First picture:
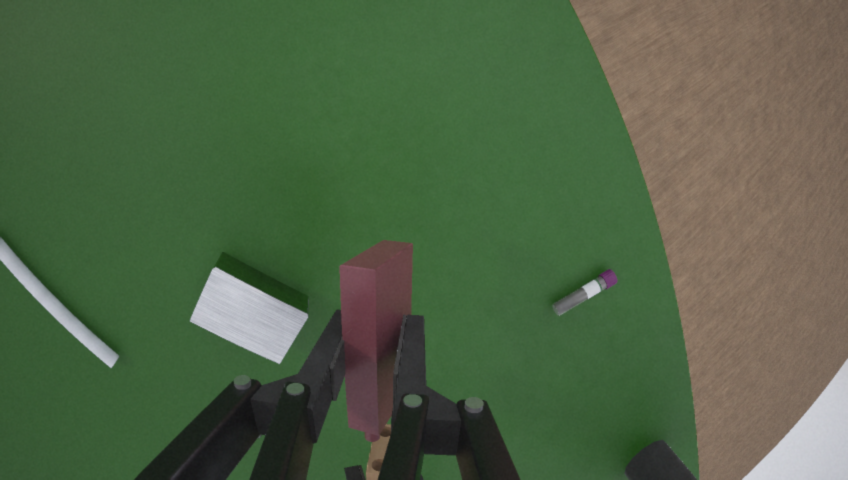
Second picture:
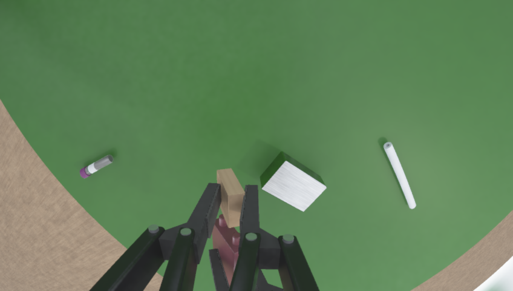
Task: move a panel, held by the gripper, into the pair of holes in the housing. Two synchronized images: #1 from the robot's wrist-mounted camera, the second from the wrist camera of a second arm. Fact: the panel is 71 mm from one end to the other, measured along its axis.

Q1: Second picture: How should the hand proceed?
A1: Swing the panel's back end 8 degrees closer to the camera, pivoting on its leading end. Roll it 14 degrees counterclockwise, as seen from its back end. Shift the panel 2.0 mm closer to the camera. Then slide it straight in.
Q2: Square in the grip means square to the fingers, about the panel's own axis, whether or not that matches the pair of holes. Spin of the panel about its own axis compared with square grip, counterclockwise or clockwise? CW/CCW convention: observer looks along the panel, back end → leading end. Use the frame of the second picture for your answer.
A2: Clockwise
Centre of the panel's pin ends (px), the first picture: (381, 423)
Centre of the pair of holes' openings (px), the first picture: (382, 447)
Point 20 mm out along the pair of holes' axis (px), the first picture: (381, 415)
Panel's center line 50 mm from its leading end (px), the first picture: (379, 310)
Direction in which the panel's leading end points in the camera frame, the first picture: [-0.03, 0.97, 0.25]
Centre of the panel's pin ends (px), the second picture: (229, 225)
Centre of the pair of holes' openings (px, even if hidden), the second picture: (229, 212)
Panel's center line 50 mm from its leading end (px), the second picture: (229, 263)
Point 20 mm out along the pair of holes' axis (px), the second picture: (230, 234)
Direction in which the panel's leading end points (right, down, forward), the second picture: [0.09, -0.85, -0.52]
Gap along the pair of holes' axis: 13.0 mm
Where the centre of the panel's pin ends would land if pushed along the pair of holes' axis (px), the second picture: (229, 210)
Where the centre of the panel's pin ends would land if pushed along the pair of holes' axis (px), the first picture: (382, 444)
